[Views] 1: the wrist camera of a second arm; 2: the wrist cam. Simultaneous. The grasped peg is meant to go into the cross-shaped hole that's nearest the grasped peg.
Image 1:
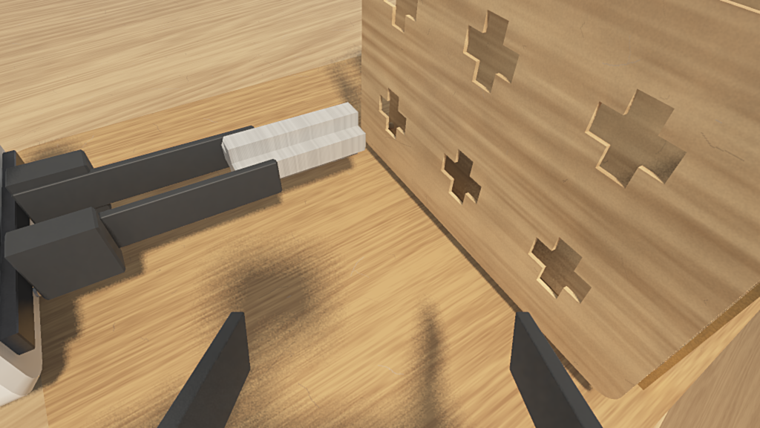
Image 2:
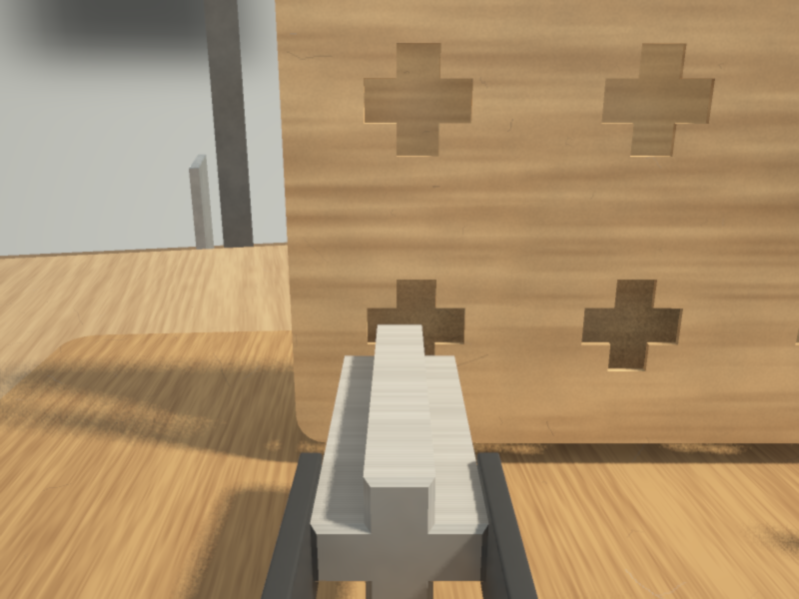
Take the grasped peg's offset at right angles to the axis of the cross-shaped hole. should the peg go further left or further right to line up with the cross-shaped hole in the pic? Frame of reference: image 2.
further right
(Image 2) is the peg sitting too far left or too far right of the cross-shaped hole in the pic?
too far left
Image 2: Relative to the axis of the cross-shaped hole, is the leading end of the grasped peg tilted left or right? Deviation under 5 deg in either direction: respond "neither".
neither
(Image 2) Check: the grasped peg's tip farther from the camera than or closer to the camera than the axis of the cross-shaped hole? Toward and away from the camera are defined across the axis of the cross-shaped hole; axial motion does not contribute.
Farther
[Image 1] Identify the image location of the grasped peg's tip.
(354, 128)
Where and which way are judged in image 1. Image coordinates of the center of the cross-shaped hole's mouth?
(392, 114)
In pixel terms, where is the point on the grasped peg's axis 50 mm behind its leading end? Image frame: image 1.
(276, 152)
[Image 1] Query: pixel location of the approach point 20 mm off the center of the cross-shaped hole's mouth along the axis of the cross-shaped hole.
(363, 123)
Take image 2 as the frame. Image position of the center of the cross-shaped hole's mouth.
(415, 326)
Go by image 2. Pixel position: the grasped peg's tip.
(399, 373)
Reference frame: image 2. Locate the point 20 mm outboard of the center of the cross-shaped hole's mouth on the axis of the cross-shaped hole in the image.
(417, 350)
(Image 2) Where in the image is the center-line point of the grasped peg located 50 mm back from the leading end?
(399, 473)
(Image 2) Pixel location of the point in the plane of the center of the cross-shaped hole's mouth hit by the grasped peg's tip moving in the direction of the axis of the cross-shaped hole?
(399, 343)
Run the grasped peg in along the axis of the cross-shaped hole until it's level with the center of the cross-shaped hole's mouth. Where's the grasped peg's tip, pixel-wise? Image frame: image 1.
(387, 118)
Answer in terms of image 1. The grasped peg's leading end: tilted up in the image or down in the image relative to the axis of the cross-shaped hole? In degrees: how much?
0 deg
